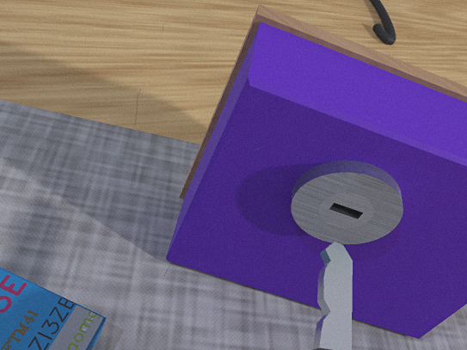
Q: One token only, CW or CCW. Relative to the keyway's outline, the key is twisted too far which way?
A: CW

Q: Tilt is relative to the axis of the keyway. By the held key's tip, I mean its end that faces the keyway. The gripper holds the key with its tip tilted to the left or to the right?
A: The tip is tilted to the right.

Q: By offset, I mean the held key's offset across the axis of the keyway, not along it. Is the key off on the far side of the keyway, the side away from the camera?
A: Yes

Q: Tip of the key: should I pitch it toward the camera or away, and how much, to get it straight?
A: Away, 6°

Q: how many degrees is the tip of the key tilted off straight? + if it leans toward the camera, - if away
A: +6°

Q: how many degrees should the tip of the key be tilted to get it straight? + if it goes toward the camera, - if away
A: -6°

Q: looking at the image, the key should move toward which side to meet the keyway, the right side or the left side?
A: the right side
